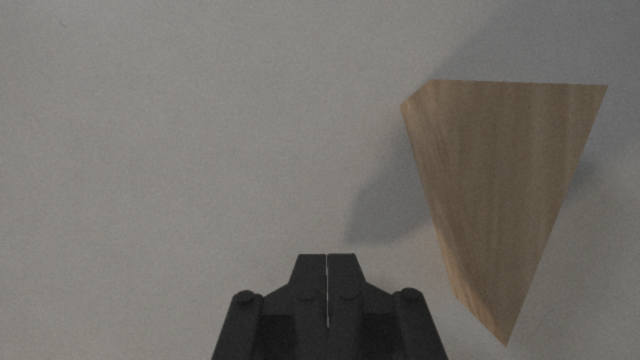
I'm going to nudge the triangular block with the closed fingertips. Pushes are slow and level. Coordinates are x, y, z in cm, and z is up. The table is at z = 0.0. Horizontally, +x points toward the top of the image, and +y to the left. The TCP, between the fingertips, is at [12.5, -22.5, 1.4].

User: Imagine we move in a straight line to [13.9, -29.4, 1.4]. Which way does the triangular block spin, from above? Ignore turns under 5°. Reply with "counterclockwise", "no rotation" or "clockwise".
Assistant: counterclockwise
